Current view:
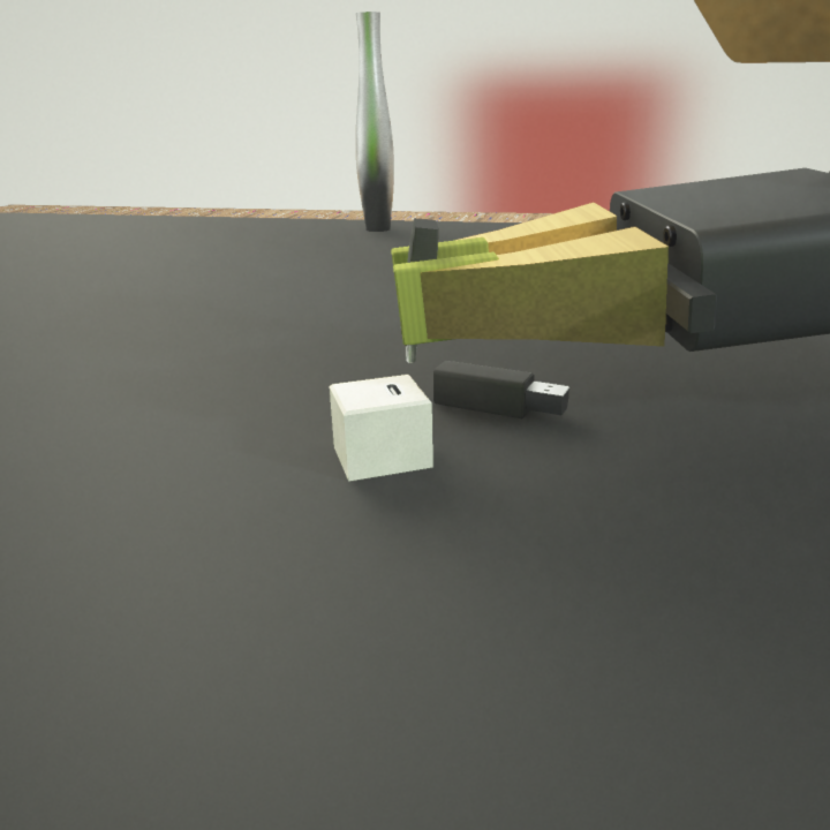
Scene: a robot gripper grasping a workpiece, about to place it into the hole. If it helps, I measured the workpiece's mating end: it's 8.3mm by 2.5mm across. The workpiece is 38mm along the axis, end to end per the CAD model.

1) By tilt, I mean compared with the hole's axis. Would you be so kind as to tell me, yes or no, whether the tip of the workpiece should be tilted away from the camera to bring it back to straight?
No
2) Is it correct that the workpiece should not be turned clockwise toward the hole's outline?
Yes
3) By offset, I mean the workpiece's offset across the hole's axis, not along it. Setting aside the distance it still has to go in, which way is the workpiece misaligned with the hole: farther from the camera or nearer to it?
Farther
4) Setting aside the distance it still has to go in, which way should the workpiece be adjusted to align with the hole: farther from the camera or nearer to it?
Nearer
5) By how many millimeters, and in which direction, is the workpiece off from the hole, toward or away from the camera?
4.0 mm away from the camera
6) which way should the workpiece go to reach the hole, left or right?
left
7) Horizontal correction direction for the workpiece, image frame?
left
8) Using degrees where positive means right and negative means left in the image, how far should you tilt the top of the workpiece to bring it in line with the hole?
-7.8°
